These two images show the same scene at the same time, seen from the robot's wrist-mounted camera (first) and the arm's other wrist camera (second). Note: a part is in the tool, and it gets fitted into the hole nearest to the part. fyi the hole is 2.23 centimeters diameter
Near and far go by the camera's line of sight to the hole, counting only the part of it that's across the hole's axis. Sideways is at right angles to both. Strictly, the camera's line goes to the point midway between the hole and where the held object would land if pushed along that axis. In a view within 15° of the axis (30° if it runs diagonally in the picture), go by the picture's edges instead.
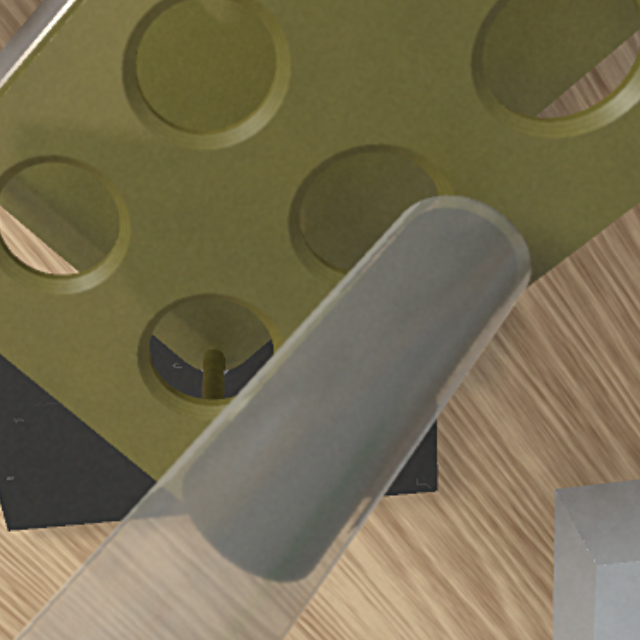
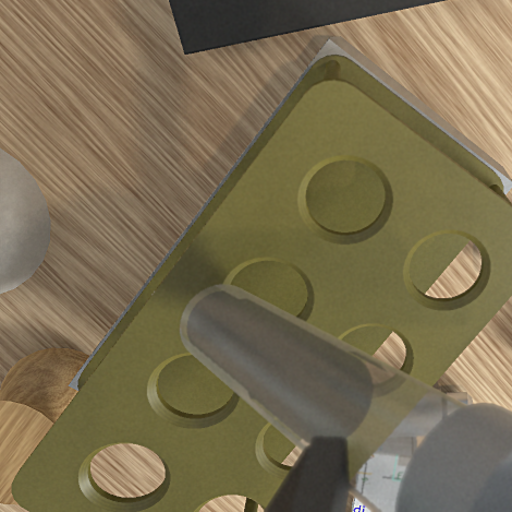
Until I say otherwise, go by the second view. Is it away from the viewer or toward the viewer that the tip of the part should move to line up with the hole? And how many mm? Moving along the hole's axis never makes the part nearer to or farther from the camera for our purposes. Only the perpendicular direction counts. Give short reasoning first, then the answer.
The second view: leading end at (218, 321), hole at (267, 299)
The first view: leading end at (461, 253), hole at (371, 221)
Let g be the gap along the axis, d the offset away from the second view's camera, and s the offset to the right in the second view
s ≈ -11.1 mm
In the second view it looks 8.0 mm out along the axis: 0.48 g + 0.88 d + 0.05 s = 8.0
In the first view it looks 8.7 mm out along the axis: 0.4 g - 0.67 d - 0.63 s = 8.7
Solving: g = 10.7 mm, d = 3.9 mm
Answer: 3.9 mm toward

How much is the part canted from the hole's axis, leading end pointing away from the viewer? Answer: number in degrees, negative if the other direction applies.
22

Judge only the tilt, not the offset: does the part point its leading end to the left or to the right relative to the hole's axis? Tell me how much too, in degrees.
24° left

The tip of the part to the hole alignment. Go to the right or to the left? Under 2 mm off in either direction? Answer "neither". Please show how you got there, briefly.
Leading end at (218, 321), hole at (267, 299)
Gap along the axis ≈ 10.9 mm
Pushed straight in, it lands at (225, 302)
Its miss has a component of 40.1 px to the left
Scale that way ≈ 3.61 px/mm
Offset = 40.1 / 3.61 = 11.1 mm
Answer: Right
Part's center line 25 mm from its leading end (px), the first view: (391, 340)
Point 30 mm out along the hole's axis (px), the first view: (398, 304)
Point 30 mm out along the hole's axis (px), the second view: (254, 357)
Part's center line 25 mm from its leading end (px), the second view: (254, 346)
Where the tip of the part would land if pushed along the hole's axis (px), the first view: (447, 225)

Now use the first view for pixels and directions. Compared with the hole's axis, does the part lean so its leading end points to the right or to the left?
Right

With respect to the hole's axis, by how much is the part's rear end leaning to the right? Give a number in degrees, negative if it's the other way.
-32
